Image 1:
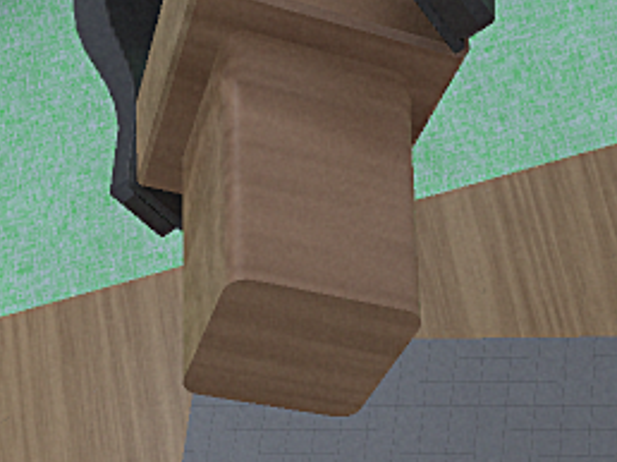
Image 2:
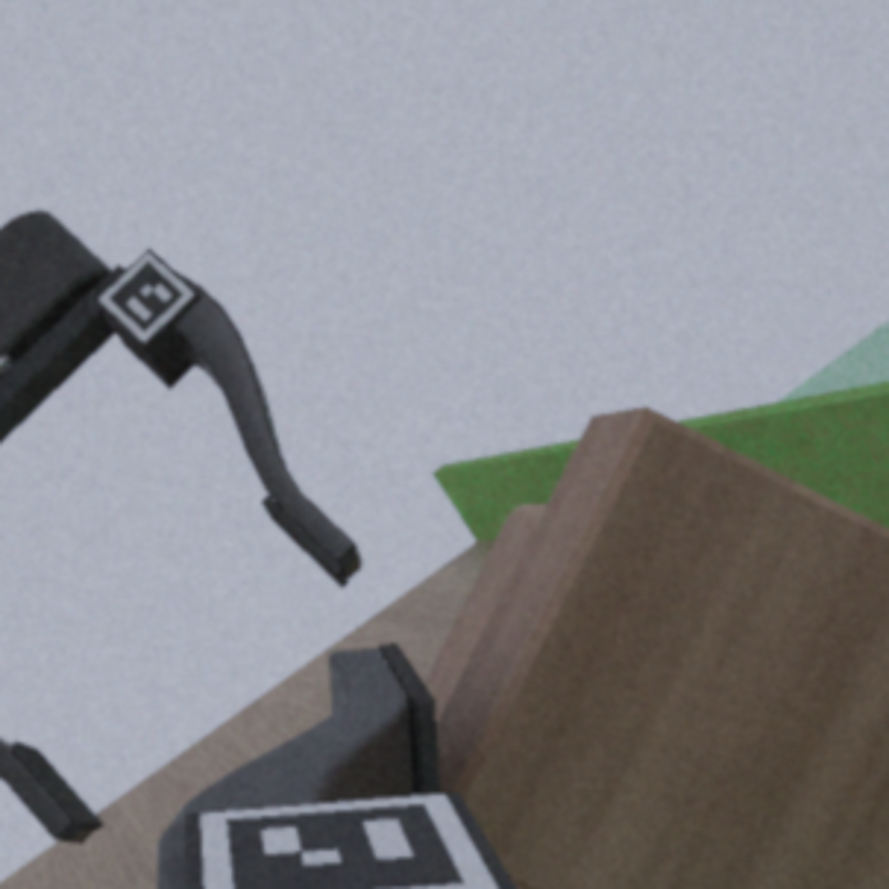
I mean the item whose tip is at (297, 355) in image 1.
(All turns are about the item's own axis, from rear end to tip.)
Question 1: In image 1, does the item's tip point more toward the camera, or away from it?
toward
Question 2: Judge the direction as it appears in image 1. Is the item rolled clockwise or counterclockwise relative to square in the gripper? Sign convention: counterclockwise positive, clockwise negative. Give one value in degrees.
+31
